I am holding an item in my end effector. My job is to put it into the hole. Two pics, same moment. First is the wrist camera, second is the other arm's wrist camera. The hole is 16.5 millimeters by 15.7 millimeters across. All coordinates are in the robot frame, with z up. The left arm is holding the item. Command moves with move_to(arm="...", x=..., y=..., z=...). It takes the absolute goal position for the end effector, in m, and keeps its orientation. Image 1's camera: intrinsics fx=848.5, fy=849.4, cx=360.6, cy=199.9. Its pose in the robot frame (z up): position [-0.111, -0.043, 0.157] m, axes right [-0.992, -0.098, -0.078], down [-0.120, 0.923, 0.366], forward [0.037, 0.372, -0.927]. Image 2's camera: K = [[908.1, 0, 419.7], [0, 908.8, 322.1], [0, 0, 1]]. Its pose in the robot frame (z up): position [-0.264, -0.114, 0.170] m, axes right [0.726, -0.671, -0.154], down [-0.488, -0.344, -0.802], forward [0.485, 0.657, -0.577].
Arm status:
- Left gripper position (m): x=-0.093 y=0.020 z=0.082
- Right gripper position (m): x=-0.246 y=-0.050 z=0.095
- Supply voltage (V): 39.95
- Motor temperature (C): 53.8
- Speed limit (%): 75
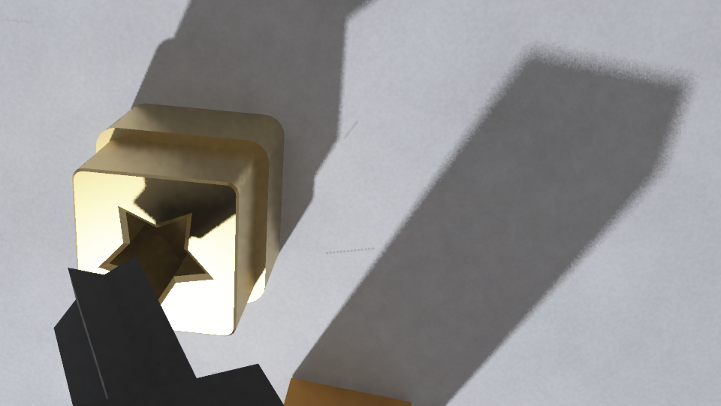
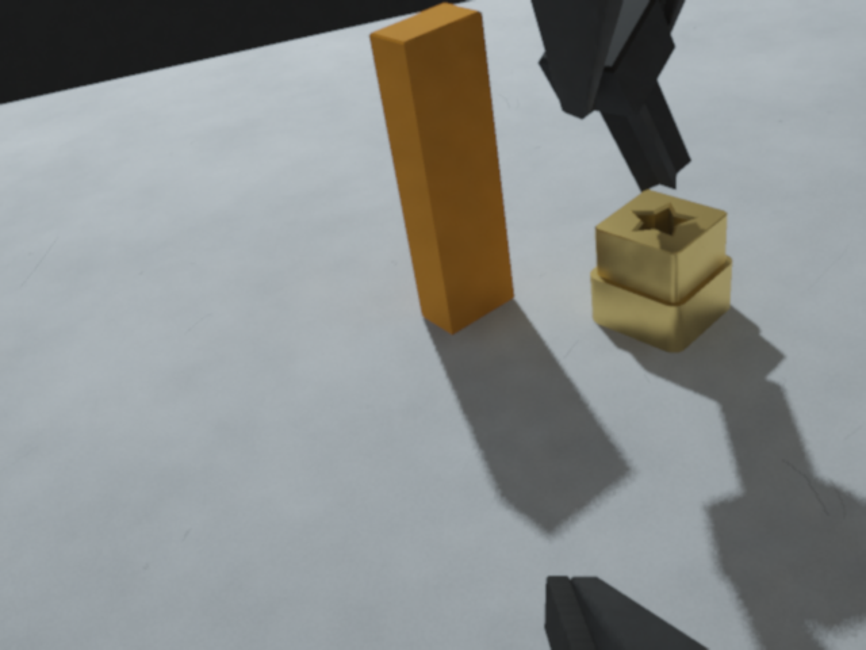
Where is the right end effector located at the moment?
x=-0.246 y=-0.050 z=0.095
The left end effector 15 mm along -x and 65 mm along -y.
move_to(arm="left", x=-0.108, y=-0.045, z=0.082)
